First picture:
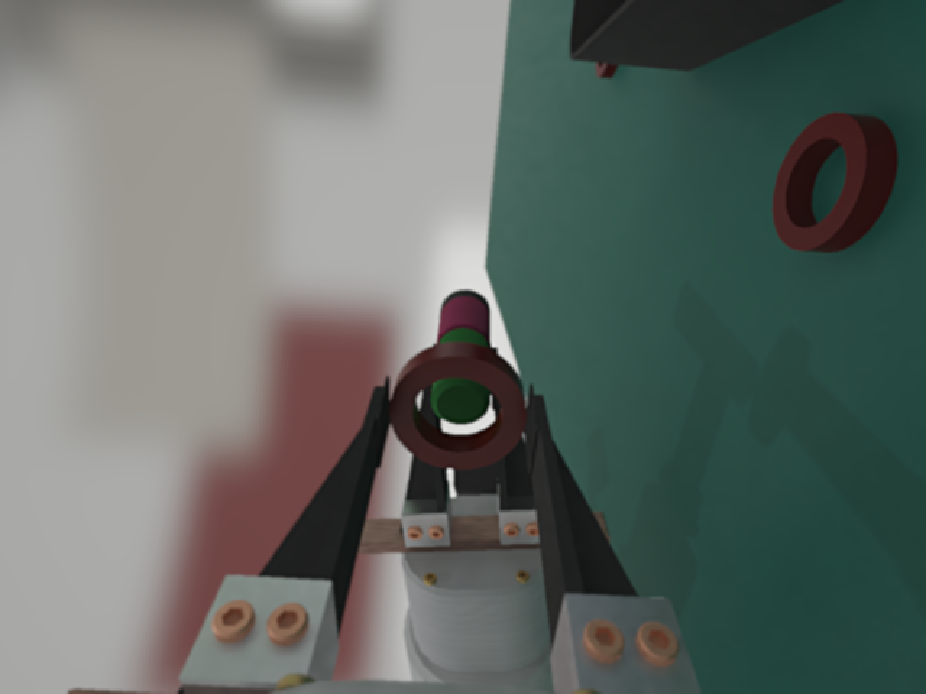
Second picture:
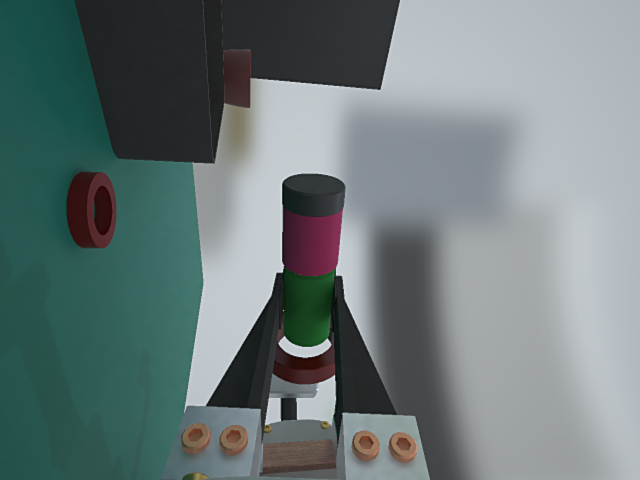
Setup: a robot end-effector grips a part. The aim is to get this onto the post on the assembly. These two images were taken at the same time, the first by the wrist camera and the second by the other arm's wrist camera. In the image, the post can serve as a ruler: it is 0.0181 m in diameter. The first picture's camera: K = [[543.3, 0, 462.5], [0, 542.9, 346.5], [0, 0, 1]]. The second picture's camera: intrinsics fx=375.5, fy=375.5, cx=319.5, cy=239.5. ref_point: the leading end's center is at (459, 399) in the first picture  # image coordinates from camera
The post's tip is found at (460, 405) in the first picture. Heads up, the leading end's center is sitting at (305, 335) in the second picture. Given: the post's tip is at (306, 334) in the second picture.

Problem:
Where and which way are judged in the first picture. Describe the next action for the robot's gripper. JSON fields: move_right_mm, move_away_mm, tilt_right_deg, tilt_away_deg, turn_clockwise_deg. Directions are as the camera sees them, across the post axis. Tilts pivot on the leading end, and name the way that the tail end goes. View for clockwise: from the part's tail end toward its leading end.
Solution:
{"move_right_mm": 0.5, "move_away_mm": 7.3, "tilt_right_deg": 1, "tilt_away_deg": 2, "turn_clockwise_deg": 0}
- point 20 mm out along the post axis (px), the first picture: (457, 449)
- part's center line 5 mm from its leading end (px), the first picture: (458, 409)
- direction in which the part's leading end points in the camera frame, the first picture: [0.05, -0.47, 0.88]
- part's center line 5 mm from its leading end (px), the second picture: (305, 343)
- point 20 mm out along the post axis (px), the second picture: (304, 370)
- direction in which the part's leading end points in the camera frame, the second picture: [0.04, -0.86, -0.51]
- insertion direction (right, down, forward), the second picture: [0.06, -0.88, -0.47]
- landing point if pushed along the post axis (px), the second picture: (305, 322)
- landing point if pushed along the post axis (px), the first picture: (460, 385)
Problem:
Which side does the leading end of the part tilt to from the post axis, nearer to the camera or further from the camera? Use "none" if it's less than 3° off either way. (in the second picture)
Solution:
none
